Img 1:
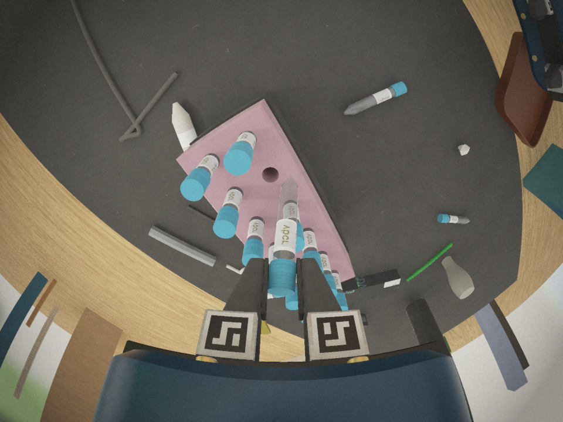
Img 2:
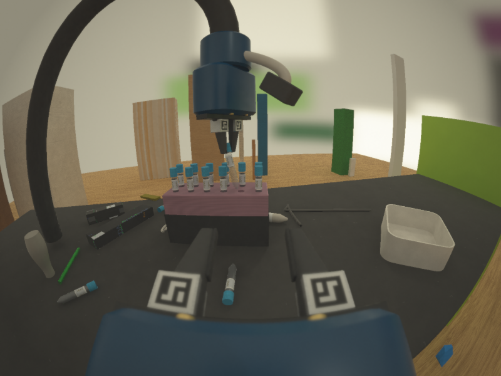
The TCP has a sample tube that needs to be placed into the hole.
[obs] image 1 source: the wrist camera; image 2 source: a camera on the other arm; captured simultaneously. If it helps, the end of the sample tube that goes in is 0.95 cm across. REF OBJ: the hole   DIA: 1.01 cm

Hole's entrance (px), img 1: [270, 175]
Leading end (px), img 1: [290, 177]
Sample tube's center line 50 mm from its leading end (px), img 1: [283, 258]
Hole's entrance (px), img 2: [241, 191]
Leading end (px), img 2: [237, 189]
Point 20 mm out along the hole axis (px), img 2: [240, 177]
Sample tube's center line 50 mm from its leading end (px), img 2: [228, 154]
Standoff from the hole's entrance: 6 mm
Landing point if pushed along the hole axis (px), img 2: [237, 193]
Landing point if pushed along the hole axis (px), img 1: [290, 172]
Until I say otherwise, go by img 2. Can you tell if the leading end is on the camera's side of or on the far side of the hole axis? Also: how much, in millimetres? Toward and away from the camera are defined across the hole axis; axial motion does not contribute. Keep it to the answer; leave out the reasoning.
Camera's side, 10 mm
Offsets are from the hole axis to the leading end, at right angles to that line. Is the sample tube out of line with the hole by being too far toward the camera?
Yes
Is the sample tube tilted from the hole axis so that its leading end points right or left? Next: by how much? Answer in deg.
Right, 12.4 degrees
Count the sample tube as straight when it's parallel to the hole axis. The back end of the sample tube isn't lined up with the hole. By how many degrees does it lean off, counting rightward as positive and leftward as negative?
-12.4°
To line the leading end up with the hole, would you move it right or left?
Right
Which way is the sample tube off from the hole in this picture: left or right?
left
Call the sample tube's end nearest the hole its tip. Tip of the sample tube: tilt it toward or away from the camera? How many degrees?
Away, 16.1°
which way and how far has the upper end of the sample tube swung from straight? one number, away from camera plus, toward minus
+16.1°
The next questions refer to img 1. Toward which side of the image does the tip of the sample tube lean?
Right
